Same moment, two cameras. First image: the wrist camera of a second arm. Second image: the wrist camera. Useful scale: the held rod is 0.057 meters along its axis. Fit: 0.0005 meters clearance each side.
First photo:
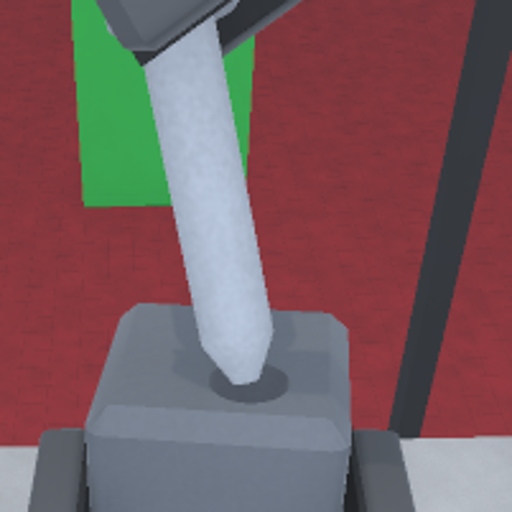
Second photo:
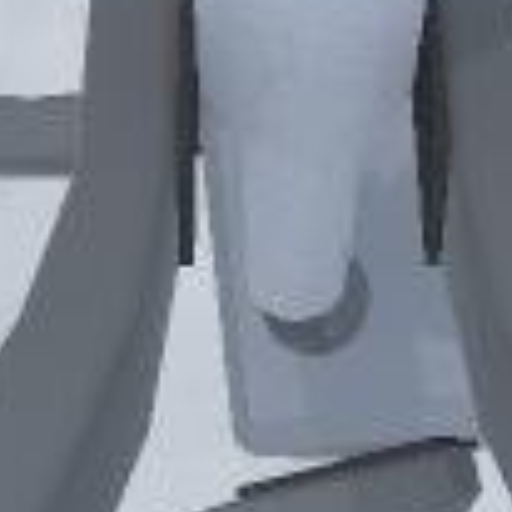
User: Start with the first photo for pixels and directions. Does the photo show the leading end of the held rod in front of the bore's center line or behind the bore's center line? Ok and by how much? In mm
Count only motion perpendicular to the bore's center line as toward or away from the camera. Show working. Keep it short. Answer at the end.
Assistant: The first photo: leading end at [246, 381], bore at [248, 381]
The second photo: leading end at [294, 296], bore at [314, 298]
Let g be the gap along the axis, d the offset away from the first photo's camera, and s the offset to the right in the first photo
s ≈ -0.3 mm
In the first photo it looks 0.0 mm out along the axis: 0.86 g + 0.51 d = 0.0
In the second photo it looks 1.4 mm out along the axis: 0.33 g - 0.85 d - 0.41 s = 1.4
Solving: g = 0.7 mm, d = -1.2 mm
Answer: 1.2 mm in front
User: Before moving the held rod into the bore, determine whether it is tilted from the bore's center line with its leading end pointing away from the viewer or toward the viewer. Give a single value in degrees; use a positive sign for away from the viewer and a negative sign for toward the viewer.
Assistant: -22
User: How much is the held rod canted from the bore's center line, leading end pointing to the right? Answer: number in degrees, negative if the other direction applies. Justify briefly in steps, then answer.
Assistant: Leading end at [246, 381]
30 mm back along its center line: [183, 64]
If it were straight, that would be at [263, 62]
The difference has a component of 84.9 px to the left
At about 11.46 px/mm, that's 84.9 / 11.46 = 7.4 mm
Its tail end leans asin(7.4 / 30) = 14° that way, so its leading end points to the right
Answer: 14
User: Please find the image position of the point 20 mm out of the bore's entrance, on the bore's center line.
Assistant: [259, 186]
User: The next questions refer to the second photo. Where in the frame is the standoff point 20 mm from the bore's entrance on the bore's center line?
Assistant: [214, 269]
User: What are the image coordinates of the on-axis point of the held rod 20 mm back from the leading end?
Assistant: [300, 171]
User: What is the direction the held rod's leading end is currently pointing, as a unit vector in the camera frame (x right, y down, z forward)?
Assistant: [0.01, 0.44, 0.90]
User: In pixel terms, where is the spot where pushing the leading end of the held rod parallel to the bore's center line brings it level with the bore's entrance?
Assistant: [298, 297]
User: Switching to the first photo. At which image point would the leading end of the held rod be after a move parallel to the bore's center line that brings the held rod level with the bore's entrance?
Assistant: [245, 387]
